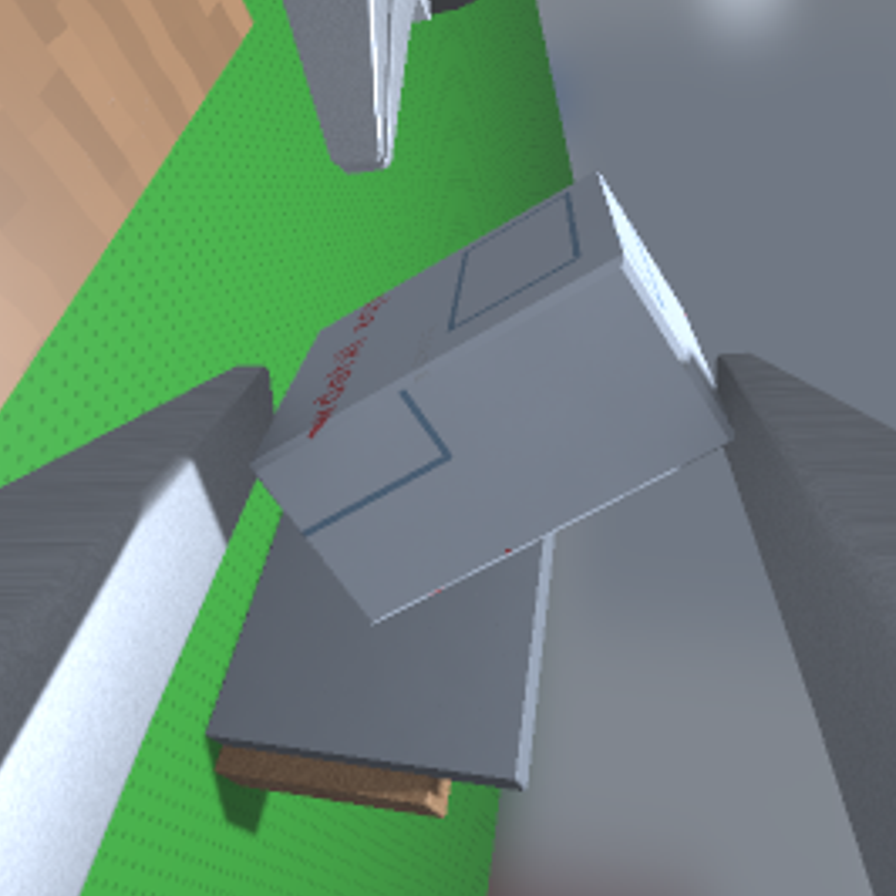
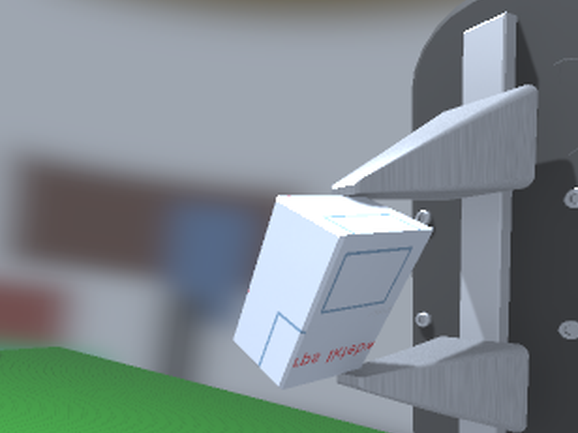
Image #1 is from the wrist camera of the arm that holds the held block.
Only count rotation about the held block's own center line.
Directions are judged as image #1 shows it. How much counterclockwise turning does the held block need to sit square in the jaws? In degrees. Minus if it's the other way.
-29
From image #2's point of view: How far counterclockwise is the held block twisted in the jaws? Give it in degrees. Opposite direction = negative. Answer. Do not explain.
-29
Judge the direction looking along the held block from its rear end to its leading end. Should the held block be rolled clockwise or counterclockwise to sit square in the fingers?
Clockwise
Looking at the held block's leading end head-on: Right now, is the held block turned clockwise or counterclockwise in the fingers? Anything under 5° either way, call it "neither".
Clockwise
